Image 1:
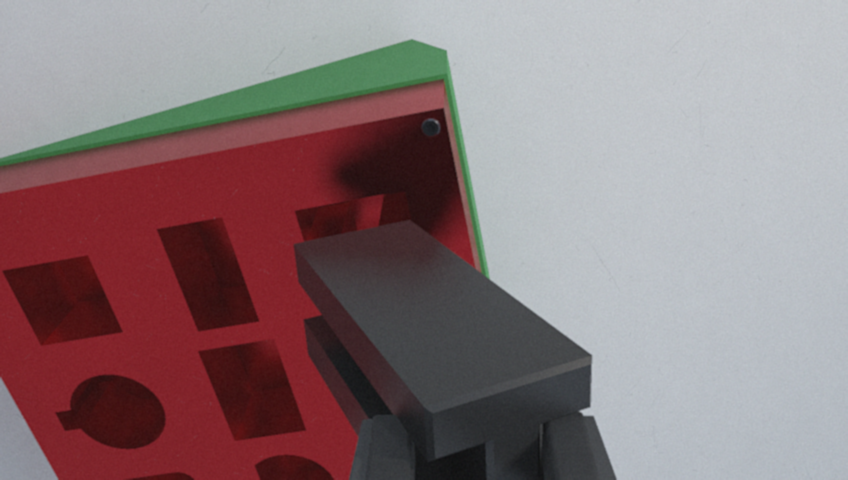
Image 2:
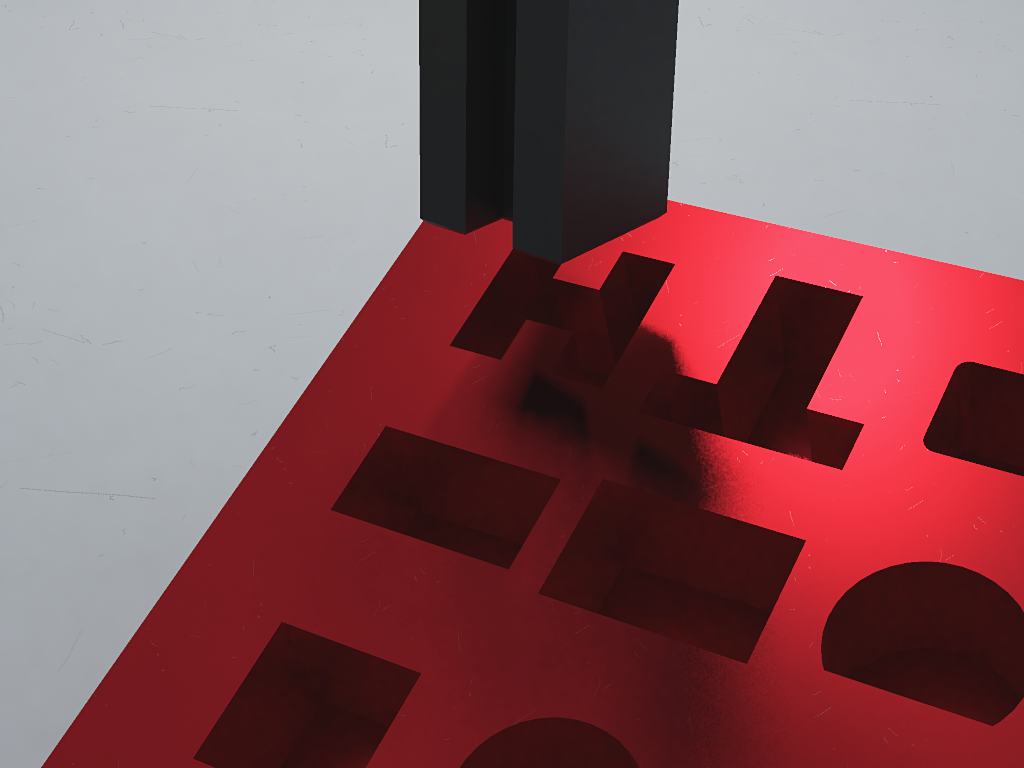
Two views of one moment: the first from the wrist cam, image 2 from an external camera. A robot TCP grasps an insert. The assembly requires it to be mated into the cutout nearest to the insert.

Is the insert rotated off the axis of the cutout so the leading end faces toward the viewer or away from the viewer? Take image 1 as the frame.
away

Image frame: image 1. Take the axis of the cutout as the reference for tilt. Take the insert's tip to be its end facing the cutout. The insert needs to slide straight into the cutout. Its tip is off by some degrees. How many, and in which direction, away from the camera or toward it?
12 degrees, away from the camera.

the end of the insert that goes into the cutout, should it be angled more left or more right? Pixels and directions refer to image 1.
right

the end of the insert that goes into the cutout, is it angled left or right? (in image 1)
left

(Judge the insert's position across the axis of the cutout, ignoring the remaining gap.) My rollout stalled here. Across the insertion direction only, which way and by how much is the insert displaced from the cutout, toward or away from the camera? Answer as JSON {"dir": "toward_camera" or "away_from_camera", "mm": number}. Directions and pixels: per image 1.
{"dir": "toward_camera", "mm": 0.8}

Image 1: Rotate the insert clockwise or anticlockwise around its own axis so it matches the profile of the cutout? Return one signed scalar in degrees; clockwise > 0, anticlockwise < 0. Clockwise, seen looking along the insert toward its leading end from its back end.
-9

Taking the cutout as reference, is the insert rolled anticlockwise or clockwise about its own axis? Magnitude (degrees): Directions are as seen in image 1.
clockwise, 9°
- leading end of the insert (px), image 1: (357, 286)
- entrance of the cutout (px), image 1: (362, 250)
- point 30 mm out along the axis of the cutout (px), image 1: (353, 293)
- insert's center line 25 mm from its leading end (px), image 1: (385, 316)
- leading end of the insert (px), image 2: (544, 220)
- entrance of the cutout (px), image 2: (562, 304)
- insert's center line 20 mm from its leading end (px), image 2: (546, 134)
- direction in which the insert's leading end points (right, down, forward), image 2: [-0.02, 0.90, 0.44]
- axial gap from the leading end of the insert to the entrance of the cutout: 26.6 mm
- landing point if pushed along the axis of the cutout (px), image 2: (563, 300)
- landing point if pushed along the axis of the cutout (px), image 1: (365, 248)
